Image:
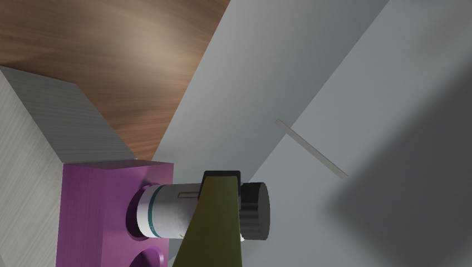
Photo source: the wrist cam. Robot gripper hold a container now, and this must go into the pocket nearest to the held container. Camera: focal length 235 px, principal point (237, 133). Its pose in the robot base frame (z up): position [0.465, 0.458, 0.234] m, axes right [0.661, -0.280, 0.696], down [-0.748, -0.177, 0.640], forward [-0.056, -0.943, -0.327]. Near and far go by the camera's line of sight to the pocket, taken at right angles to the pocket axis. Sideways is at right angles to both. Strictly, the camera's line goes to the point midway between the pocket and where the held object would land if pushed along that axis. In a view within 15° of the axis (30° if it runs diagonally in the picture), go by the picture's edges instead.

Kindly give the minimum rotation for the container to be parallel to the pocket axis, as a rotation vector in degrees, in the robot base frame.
[-2, -8, 3]
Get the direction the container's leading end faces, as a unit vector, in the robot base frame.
[-0.72, -0.04, -0.69]
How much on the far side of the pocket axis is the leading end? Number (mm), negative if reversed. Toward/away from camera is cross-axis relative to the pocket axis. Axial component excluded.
-1
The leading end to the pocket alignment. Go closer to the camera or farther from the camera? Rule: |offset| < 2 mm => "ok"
ok
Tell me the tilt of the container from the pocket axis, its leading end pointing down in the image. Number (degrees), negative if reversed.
+9
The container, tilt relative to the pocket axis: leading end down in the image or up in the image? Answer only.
Down
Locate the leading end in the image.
(152, 210)
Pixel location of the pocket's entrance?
(148, 210)
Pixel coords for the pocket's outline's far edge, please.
(164, 214)
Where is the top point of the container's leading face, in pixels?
(156, 188)
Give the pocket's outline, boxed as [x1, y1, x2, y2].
[128, 185, 165, 238]
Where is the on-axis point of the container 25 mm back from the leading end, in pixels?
(183, 210)
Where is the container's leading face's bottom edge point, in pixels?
(147, 233)
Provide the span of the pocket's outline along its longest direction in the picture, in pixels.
55
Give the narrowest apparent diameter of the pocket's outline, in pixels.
34
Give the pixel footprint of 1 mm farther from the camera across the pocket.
0.9
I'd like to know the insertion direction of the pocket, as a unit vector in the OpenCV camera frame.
[-0.92, -0.03, 0.39]
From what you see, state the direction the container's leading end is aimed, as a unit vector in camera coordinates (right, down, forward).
[-0.95, 0.10, 0.31]
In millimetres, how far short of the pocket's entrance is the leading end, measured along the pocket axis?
4 mm
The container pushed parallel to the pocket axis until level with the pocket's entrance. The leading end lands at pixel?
(148, 209)
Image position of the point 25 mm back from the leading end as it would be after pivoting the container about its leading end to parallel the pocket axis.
(181, 216)
